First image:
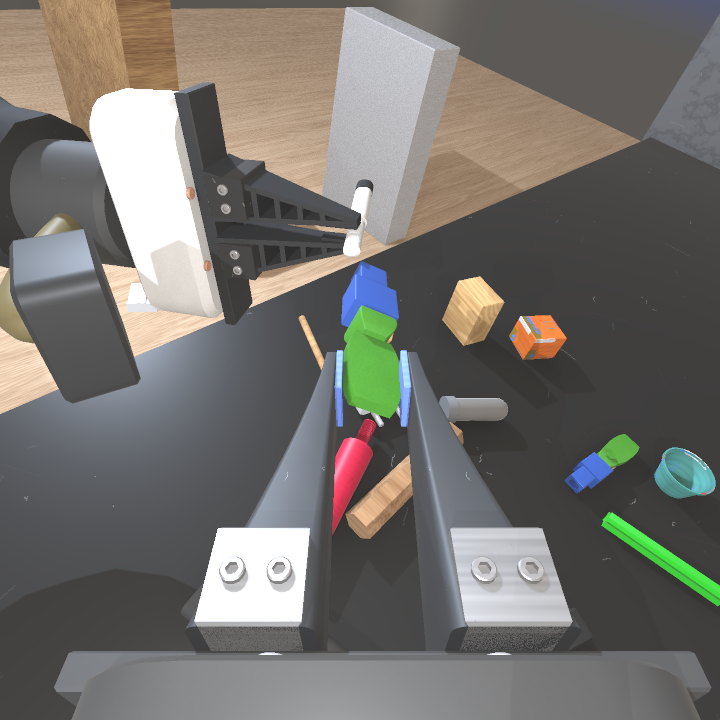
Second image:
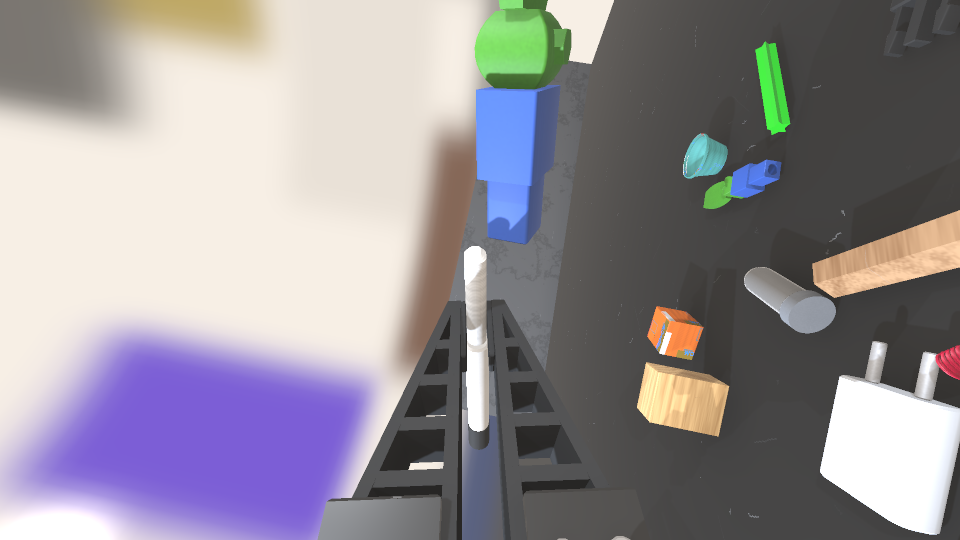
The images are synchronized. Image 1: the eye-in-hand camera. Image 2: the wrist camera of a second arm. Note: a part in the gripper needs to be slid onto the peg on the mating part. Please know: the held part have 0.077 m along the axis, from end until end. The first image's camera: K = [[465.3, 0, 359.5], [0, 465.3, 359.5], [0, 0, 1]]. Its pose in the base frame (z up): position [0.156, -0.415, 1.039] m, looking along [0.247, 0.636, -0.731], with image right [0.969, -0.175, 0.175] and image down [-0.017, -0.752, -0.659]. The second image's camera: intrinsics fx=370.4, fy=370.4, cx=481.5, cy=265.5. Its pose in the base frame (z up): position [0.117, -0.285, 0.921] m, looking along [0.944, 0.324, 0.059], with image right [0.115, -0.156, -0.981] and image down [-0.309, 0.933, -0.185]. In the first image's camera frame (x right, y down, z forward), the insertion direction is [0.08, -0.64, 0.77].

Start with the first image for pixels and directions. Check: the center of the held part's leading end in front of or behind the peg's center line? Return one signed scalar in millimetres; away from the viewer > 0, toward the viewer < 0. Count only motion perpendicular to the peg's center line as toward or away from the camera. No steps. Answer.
9
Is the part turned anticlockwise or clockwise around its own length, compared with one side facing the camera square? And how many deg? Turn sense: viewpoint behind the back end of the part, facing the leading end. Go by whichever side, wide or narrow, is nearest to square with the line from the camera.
Clockwise, 28.0 degrees
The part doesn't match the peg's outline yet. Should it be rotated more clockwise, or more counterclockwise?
It should be rotated more counterclockwise.
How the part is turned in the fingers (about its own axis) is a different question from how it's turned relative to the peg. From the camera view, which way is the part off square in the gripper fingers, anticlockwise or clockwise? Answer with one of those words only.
clockwise
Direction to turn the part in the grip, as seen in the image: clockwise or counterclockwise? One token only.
counterclockwise
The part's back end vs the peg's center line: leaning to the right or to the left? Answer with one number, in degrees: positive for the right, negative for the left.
4.6
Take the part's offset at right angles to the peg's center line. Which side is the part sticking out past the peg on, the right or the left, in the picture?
right
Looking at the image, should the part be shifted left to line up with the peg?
Yes
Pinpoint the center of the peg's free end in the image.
(351, 252)
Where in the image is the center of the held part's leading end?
(368, 275)
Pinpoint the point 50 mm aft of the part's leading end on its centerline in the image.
(370, 349)
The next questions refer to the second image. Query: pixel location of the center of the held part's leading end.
(514, 232)
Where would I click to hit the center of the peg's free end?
(475, 250)
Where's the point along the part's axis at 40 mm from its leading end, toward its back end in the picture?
(522, 46)
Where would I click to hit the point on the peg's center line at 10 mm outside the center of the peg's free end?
(474, 212)
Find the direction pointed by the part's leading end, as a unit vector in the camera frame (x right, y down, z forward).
[0.01, 0.87, 0.50]
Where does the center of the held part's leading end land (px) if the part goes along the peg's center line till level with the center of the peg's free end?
(514, 234)
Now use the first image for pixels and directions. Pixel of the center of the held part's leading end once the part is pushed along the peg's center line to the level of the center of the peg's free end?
(368, 274)
